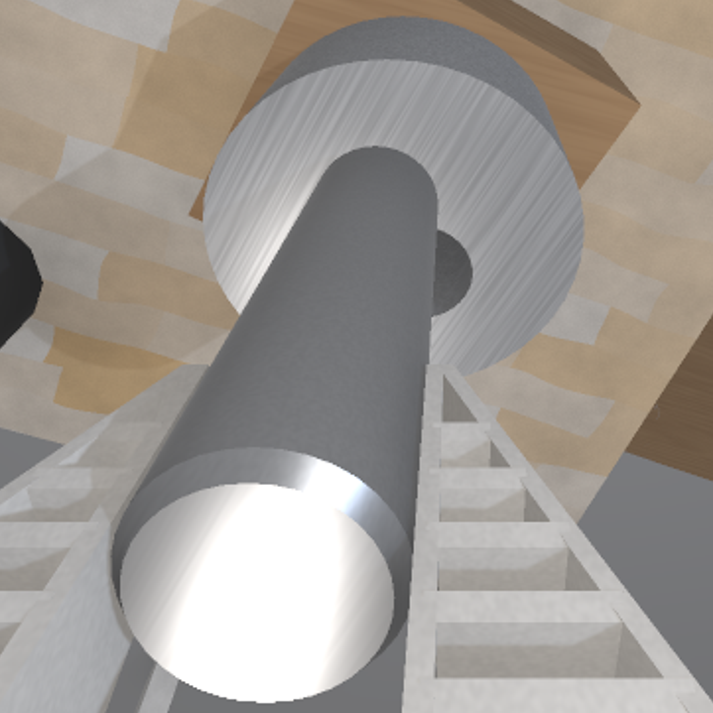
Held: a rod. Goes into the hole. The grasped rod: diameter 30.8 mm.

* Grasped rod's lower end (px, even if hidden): (377, 201)
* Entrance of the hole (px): (416, 273)
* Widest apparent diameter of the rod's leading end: 106 px
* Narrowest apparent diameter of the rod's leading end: 98 px
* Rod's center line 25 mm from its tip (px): (362, 250)
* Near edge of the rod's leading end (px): (385, 151)
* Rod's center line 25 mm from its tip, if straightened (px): (363, 263)
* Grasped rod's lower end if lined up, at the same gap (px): (415, 286)
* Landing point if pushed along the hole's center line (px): (380, 190)

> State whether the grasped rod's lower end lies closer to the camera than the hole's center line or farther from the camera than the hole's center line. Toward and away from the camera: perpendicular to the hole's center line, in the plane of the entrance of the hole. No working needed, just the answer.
Closer

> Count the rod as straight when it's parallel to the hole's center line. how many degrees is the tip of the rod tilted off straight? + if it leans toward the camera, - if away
-7°

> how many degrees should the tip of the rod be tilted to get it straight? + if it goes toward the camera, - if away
+7°

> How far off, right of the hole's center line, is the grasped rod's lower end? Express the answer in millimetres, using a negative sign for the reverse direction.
-13.1

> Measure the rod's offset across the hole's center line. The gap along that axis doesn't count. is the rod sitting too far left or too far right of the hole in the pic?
too far left

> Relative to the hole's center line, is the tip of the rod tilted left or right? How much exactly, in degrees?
1° right
